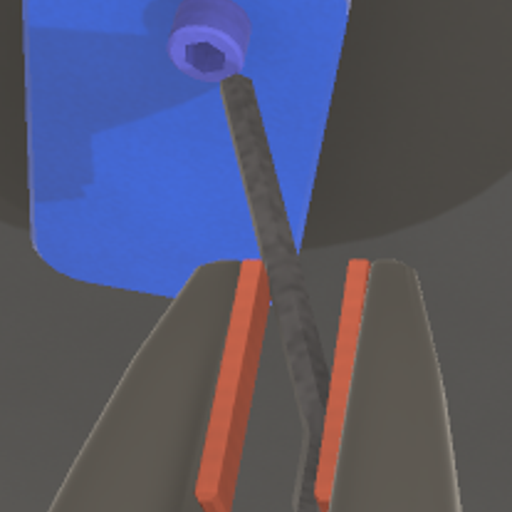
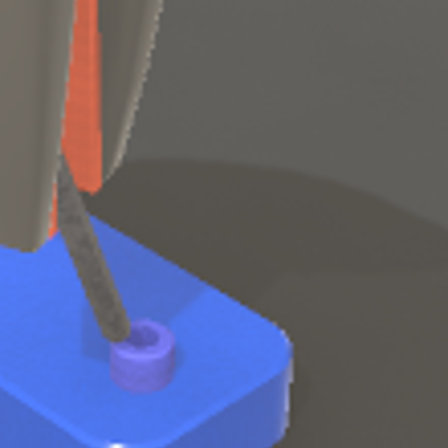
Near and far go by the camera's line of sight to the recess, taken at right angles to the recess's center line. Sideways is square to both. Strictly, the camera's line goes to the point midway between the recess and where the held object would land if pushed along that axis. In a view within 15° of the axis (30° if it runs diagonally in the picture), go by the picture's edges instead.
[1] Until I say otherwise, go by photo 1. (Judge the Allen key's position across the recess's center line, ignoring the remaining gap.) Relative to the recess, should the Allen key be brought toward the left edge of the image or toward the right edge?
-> It should be brought toward the left edge.

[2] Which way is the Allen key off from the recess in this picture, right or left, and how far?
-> Right, 3.1 mm

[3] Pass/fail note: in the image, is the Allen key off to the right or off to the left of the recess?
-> Off to the right

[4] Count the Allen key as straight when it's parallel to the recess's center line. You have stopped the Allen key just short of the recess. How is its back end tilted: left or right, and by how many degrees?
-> Right, 20°

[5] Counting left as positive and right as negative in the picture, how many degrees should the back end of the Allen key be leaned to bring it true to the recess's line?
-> 20°
